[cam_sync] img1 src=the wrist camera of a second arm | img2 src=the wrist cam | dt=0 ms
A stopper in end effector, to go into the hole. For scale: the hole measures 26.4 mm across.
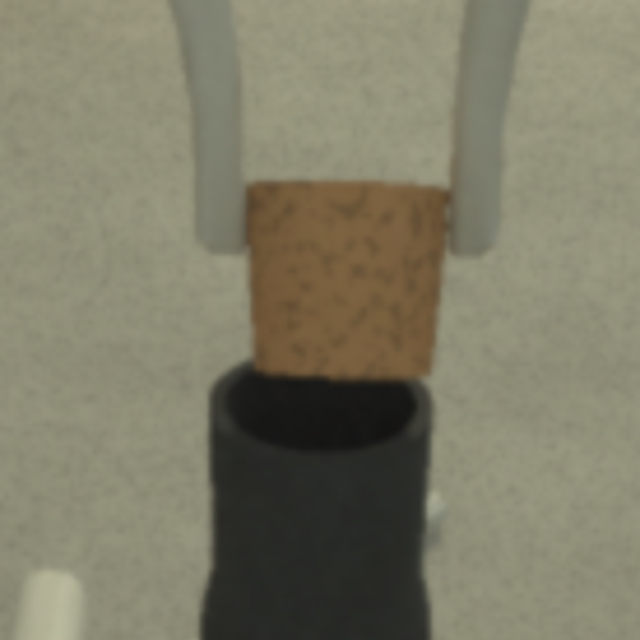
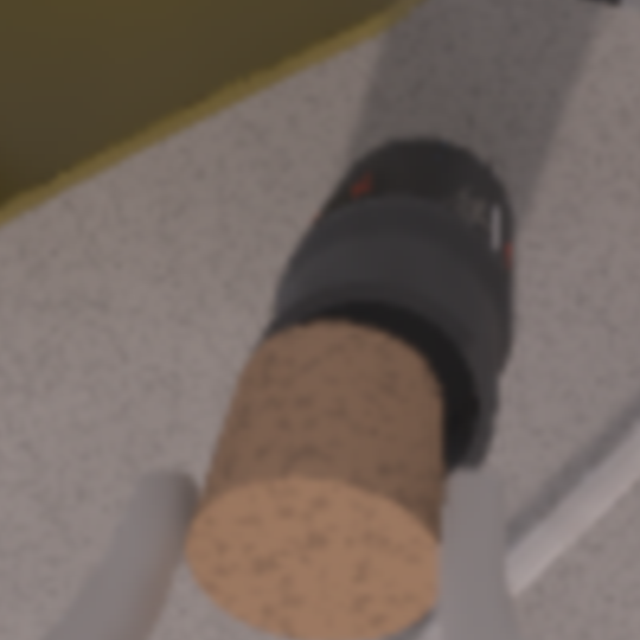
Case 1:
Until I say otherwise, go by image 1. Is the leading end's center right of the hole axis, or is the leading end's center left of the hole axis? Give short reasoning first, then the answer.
Leading end at (343, 371), hole at (320, 401)
Gap along the axis ≈ 6.4 mm
Pushed straight in, it lands at (342, 412)
Its miss has a component of 21.3 px right
Scale that way ≈ 7.36 px/mm
Offset = 21.3 / 7.36 = 2.9 mm
Answer: Right
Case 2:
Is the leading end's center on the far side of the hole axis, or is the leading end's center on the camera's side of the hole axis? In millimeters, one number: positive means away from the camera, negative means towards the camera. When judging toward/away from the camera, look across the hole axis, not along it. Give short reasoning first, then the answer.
Image 1: leading end at (343, 371), hole at (320, 401)
Image 2: leading end at (338, 400), hole at (368, 407)
Let g be the gap along the axis, d the offset away from image 1's camera, and s the offset to the right in image 1
s ≈ 2.9 mm
In image 1 it looks 4.0 mm out along the axis: 0.86 g + 0.51 d = 4.0
In image 2 it looks 0.2 mm out along the axis: 0.33 g + 0.91 d + 0.24 s = 0.2
Solving: g = 6.3 mm, d = -2.8 mm
Answer: -2.8
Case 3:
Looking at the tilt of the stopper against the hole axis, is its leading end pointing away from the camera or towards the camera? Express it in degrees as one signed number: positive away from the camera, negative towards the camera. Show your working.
If it were straight, the stopper would be seen about 61° from end-on
It's seen about 87° from end-on
Its rear end leans 87 - 61 = 26° away from the camera, so its leading end points towards the camera
Answer: -26
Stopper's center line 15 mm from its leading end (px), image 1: (345, 259)
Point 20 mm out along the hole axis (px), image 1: (323, 269)
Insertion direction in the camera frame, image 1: [0.03, 0.78, 0.62]
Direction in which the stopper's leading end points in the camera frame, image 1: [-0.01, 0.98, 0.22]
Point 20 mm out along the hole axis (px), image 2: (351, 467)
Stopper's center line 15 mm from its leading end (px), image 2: (324, 497)
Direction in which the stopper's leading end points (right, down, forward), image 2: [0.02, -0.75, 0.66]
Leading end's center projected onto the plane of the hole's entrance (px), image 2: (344, 383)
